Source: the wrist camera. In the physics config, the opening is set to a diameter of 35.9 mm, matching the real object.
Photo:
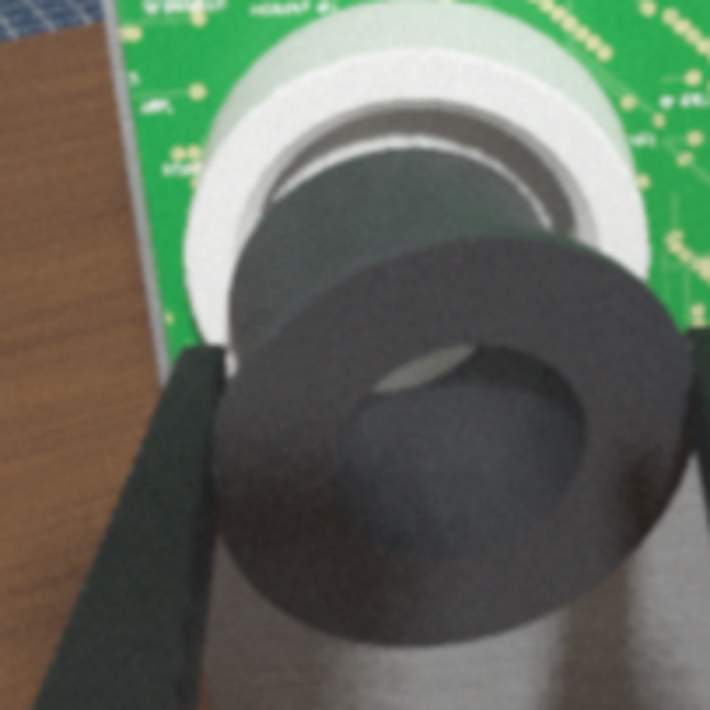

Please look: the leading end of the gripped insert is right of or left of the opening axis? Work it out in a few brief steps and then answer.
Leading end at [392, 293], opening at [417, 268]
Gap along the axis ≈ 6.3 mm
Pushed straight in, it lands at [392, 266]
Its miss has a component of 24.3 px left
Scale that way ≈ 9.28 px/mm
Offset = 24.3 / 9.28 = 2.6 mm
=> Left
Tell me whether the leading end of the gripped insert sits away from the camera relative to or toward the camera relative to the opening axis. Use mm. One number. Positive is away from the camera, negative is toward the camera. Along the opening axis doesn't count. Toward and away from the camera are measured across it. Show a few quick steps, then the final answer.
Leading end at [392, 293], opening at [417, 268]
Gap along the axis ≈ 6.3 mm
Pushed straight in, it lands at [392, 266]
Its miss has a component of 1.6 px toward the camera
Scale that way ≈ 8.28 px/mm
Offset = 1.6 / 8.28 = 0.2 mm
=> -0.2
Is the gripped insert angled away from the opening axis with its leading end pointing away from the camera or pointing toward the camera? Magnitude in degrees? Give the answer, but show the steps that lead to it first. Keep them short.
Leading end at [392, 293]
20 mm back along its center line: [438, 401]
If it were straight, that would be at [389, 389]
The difference has a component of 15.0 px away from the camera
At about 8.9 px/mm, that's 15.0 / 8.9 = 1.7 mm
Its tail end leans asin(1.7 / 20) = 5° that way, so its leading end points toward the camera
=> Toward, 5°
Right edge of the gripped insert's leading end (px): [552, 275]
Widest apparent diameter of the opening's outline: 332 px
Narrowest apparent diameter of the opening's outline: 295 px
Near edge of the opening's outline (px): [419, 115]
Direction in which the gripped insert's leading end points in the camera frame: [-0.24, -0.53, 0.81]
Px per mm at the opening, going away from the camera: 8.3
